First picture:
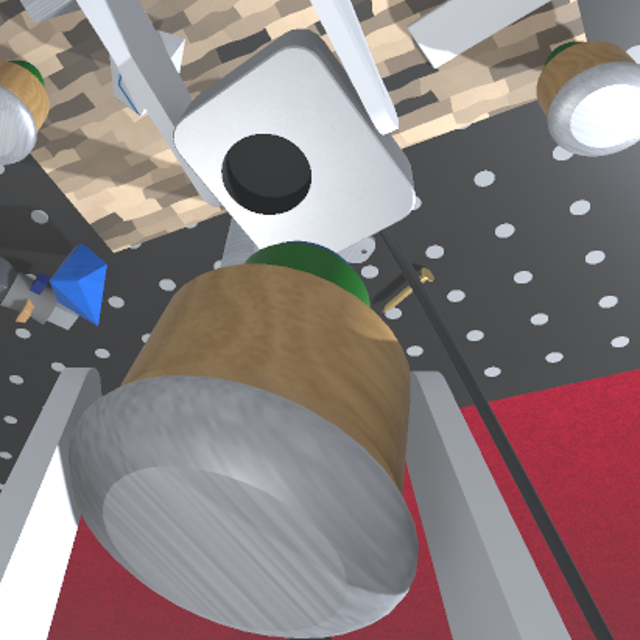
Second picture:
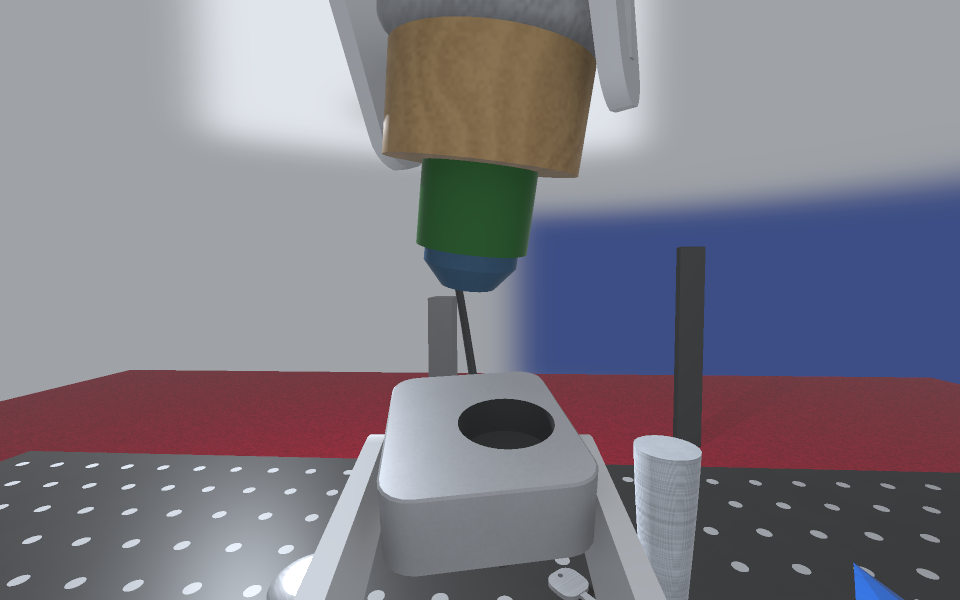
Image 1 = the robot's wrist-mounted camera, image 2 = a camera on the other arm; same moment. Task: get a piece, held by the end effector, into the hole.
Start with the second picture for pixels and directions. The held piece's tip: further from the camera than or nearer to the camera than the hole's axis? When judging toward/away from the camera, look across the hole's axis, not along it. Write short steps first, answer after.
The second picture: leading end at [467, 285], hole at [505, 421]
The first picture: leading end at [310, 270], hole at [266, 175]
Let g be the gap along the axis, d the offset away from the second picture's camera, and s the offset to the right in the second picture
s ≈ -8.9 mm
In the second picture it looks 32.2 mm out along the axis: 0.87 g + 0.5 d + 0.03 s = 32.2
In the first picture it looks 14.5 mm across the axis (right is positive): 0.69 d - 0.73 s = 14.5
Solving: g = 30.7 mm, d = 11.6 mm
Final answer: Further
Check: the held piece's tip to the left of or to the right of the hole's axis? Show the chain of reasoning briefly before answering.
Leading end at [467, 285], hole at [505, 421]
Gap along the axis ≈ 30.6 mm
Pushed straight in, it lands at [470, 398]
Its miss has a component of 35.3 px to the left
Scale that way ≈ 3.98 px/mm
Offset = 35.3 / 3.98 = 8.9 mm
Final answer: Left
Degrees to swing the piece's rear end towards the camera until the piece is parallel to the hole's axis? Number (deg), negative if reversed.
-1
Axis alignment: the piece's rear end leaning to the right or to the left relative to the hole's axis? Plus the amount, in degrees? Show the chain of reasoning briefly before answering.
Leading end at [467, 285]
50 mm back along its center line: [491, 61]
If it were straight, that would be at [462, 62]
The difference has a component of 29.0 px to the right
At about 4.58 px/mm, that's 29.0 / 4.58 = 6.3 mm
Its rear end leans asin(6.3 / 50) = 7° that way, so its leading end points to the left
Final answer: Right, 7°
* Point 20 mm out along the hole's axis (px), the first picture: [254, 215]
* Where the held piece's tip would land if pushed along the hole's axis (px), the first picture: [319, 199]
